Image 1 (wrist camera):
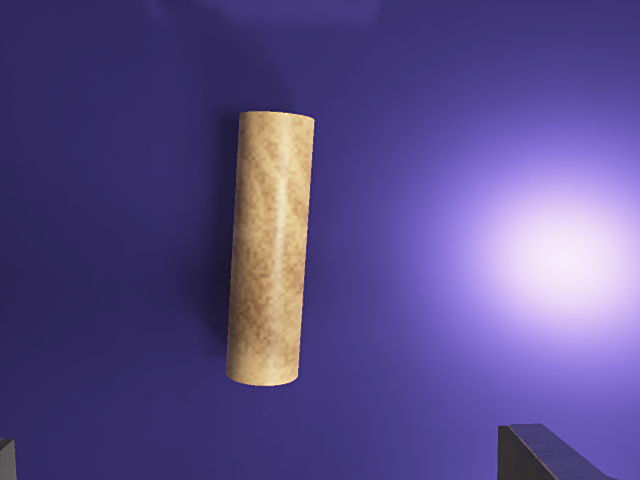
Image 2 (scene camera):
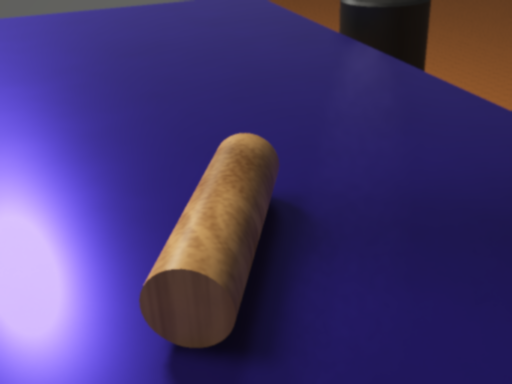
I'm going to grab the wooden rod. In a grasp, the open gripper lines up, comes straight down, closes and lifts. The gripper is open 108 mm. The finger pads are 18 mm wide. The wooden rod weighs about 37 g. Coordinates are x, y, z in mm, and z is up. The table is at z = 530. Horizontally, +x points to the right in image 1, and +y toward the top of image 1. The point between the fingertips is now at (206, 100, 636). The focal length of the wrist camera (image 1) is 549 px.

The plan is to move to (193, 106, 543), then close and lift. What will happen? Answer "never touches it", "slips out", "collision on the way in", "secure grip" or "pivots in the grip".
secure grip
